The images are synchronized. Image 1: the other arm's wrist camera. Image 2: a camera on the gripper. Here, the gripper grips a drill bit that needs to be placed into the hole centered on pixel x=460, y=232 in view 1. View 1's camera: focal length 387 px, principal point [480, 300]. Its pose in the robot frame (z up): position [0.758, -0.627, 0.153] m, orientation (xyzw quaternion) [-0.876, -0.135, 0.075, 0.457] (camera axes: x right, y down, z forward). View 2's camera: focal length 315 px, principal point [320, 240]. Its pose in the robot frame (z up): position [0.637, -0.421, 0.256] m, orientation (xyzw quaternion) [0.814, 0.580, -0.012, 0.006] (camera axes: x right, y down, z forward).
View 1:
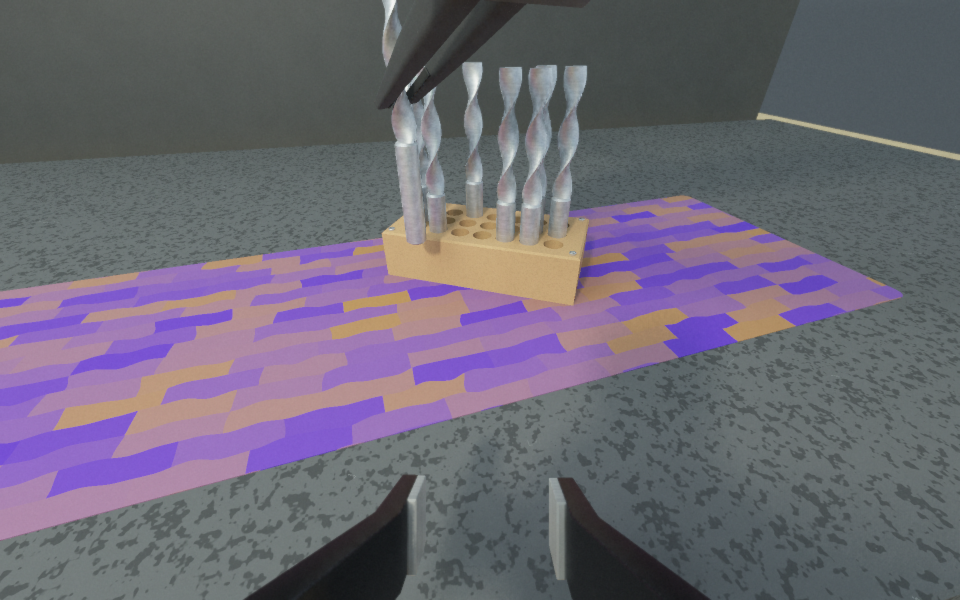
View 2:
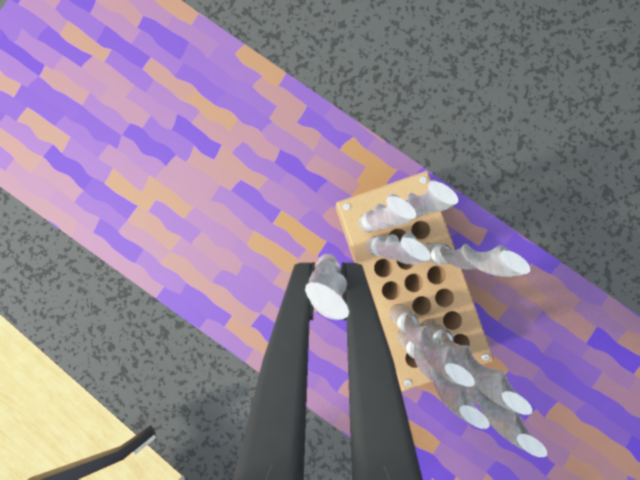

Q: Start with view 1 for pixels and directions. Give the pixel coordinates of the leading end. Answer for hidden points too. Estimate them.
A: [416, 241]
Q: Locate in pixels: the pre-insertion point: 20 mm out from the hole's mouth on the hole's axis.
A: [458, 205]
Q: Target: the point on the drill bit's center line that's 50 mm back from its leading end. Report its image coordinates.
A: [407, 161]
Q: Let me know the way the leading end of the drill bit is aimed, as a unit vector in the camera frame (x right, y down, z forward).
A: [0.01, 0.82, 0.57]
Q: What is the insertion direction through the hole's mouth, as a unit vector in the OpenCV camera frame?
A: [0.01, 0.82, 0.57]
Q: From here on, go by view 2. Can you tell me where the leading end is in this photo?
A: [327, 263]
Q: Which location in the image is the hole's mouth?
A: [383, 268]
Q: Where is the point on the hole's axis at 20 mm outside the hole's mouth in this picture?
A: [388, 270]
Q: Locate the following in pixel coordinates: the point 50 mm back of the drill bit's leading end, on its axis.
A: [327, 269]
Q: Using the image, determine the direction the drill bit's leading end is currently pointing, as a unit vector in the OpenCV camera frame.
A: [0.03, 0.00, 1.00]
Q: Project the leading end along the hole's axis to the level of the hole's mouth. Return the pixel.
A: [327, 262]
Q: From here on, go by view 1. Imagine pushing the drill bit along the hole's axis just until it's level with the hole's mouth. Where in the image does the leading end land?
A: [417, 251]
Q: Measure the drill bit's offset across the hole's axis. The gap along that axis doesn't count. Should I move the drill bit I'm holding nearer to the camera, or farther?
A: I should move it farther.
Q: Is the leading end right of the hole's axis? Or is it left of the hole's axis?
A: left
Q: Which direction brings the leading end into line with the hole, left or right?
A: right
